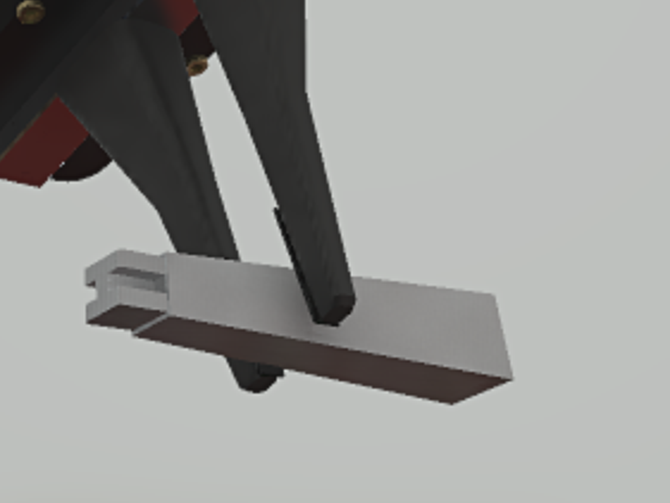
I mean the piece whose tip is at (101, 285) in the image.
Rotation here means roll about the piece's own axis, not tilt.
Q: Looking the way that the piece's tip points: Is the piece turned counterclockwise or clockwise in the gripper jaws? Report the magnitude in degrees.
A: Counterclockwise, 15 degrees
